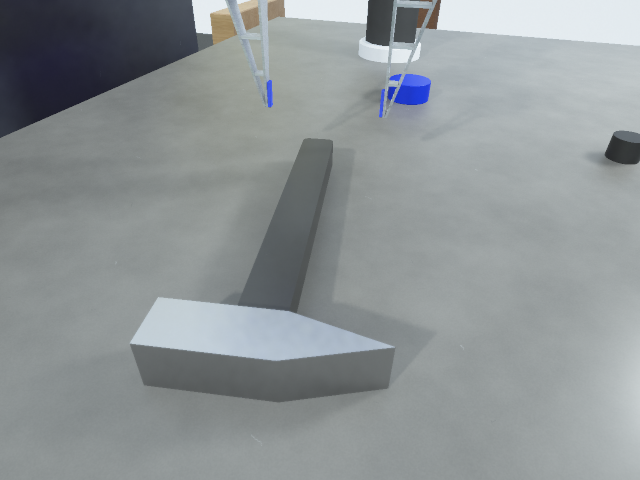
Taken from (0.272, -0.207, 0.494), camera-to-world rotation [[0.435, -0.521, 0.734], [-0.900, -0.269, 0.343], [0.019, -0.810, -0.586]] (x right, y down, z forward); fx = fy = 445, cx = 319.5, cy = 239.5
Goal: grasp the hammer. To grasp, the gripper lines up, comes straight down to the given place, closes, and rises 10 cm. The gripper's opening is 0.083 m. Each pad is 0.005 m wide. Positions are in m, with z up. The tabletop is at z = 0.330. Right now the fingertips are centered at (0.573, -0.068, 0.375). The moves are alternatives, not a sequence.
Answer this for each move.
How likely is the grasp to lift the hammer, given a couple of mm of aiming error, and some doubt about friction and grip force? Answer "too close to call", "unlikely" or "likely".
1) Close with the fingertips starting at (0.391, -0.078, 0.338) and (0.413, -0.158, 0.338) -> likely
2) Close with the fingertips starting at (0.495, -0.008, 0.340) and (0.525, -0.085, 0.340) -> unlikely
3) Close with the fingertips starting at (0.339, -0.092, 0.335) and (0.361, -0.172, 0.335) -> unlikely
